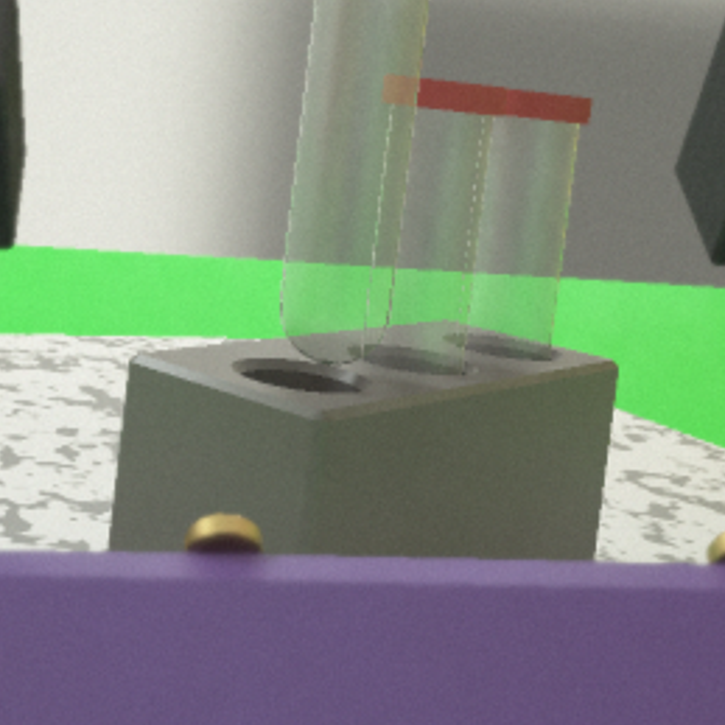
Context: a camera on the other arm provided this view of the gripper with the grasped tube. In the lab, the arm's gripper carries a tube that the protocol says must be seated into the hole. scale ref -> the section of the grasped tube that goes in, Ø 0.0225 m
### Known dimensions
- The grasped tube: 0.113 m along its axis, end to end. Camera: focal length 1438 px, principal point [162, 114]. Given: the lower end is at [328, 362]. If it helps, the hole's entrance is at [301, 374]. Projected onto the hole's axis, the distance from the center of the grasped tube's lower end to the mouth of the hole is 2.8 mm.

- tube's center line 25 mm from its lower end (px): [342, 241]
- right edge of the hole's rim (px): [363, 383]
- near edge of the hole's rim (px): [299, 388]
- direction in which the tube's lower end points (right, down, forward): [-0.11, 0.99, 0.04]
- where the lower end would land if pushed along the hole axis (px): [326, 376]
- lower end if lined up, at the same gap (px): [303, 361]
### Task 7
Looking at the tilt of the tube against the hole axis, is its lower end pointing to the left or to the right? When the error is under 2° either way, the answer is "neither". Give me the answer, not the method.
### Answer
neither
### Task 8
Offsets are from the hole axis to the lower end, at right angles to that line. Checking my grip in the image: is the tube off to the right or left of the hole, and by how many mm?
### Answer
Right, 5.0 mm
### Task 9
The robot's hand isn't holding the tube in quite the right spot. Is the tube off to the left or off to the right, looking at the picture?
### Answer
It's off to the right.
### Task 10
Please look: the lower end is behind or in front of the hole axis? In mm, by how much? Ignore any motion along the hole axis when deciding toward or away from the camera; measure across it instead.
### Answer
Hard to tell from this view: somewhere between 2.0 mm in front and 10.0 mm behind. A closer look or another angle would help.
